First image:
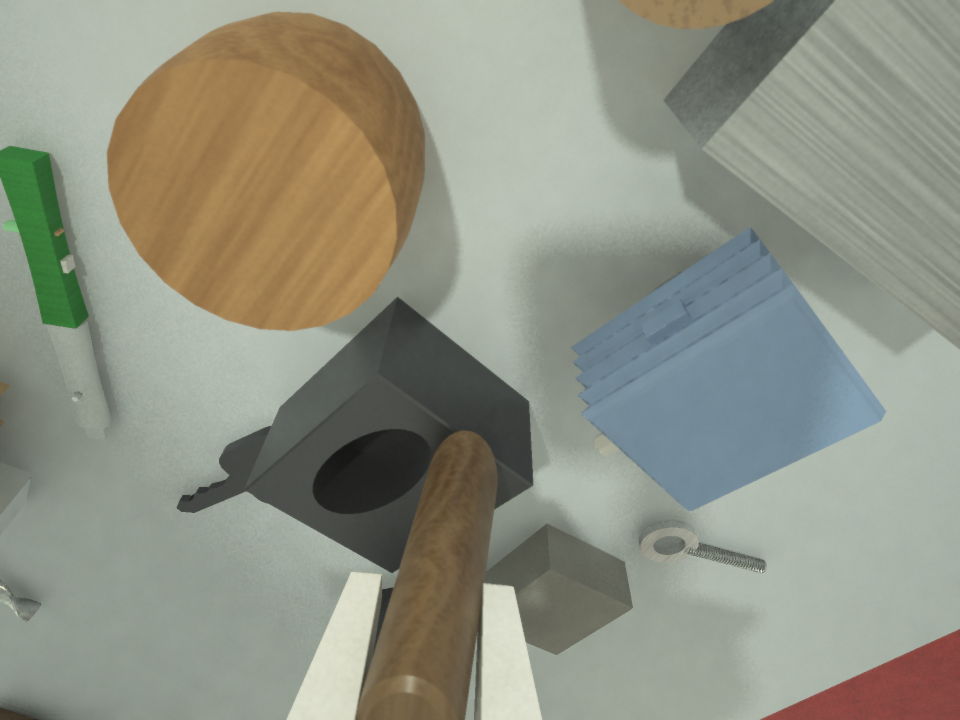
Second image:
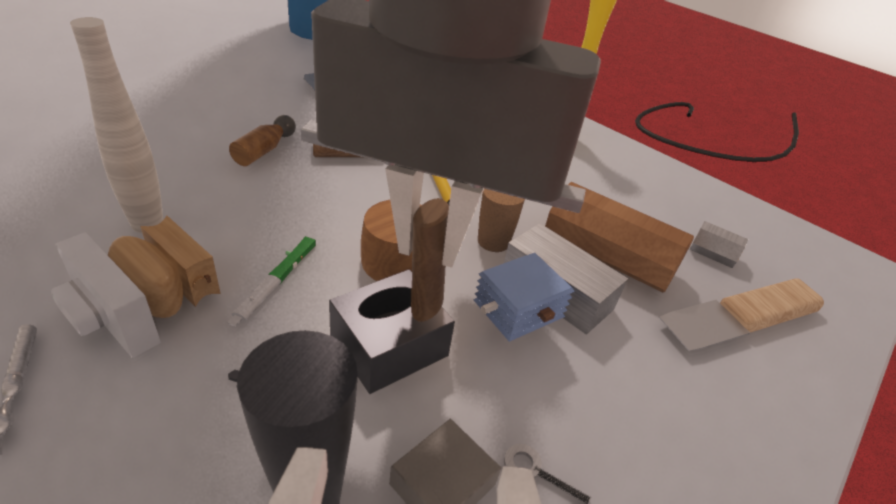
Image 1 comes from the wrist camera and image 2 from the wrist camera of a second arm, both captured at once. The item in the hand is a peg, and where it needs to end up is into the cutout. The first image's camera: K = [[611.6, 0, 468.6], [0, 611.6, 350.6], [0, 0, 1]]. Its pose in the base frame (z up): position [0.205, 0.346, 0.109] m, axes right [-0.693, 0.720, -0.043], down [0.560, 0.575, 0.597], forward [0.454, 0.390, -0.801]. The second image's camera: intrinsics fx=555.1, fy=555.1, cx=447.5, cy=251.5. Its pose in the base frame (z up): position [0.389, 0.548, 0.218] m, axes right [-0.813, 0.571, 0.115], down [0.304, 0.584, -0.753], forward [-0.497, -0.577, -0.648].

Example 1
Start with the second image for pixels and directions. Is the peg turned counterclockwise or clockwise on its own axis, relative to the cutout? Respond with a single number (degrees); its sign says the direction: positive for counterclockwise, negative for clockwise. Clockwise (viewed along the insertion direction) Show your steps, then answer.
Across its leading end, its midline runs from [416, 303] to [439, 308]
Matched to the cutout, that would run from [421, 299] to [434, 312]
So it's rolled about 39° counterclockwise
So: +39
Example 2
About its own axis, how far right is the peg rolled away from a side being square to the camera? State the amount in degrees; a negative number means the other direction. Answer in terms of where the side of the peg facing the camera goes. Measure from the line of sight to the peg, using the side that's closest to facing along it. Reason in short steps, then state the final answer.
Across its leading end, its midline runs from [416, 303] to [439, 308]
Square to the camera, that would run from [415, 305] to [439, 306]
So it's rolled about 16° left
So: -16
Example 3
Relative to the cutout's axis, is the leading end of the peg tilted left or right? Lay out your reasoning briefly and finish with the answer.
Leading end at [427, 305]
50 mm back along its center line: [431, 211]
If it were straight, that would be at [438, 222]
The difference has a component of 7.6 px left
At about 2.39 px/mm, that's 7.6 / 2.39 = 3.2 mm
Its tail end leans asin(3.2 / 50) = 4° that way, so its leading end points right
So: right
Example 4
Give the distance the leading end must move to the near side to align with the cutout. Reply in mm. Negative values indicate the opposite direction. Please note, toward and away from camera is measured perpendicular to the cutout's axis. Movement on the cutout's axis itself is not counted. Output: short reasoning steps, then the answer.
The second image: leading end at [427, 305], cutout at [388, 302]
The first image: leading end at [462, 483], cutout at [370, 474]
Let g be the gap along the axis, d the offset away from the second image's camera, and s the offset to the right in the second image
s ≈ 18.5 mm
In the second image it looks -0.7 mm out along the axis: 0.69 g + 0.72 d - 0.04 s = -0.7
In the first image it looks -1.7 mm out along the axis: 0.76 g - 0.6 d - 0.27 s = -1.7
Solving: g = 2.5 mm, d = -2.3 mm
So: -2.3
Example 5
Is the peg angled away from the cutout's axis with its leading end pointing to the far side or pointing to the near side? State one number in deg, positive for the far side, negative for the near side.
-9
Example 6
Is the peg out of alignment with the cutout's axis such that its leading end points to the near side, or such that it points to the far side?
near side
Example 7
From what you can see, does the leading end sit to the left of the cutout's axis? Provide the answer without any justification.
no
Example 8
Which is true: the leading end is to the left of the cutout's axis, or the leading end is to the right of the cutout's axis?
right
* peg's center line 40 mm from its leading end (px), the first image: [421, 673]
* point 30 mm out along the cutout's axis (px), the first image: [337, 615]
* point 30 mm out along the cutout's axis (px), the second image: [391, 254]
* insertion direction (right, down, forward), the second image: [-0.11, 0.75, 0.65]
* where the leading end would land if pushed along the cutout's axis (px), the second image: [427, 309]
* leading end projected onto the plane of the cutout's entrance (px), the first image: [462, 474]
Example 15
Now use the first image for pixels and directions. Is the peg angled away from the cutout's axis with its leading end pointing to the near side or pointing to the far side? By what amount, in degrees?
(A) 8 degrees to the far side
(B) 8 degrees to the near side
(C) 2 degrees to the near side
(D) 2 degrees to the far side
A
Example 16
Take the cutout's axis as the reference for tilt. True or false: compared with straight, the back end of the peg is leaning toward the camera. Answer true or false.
true
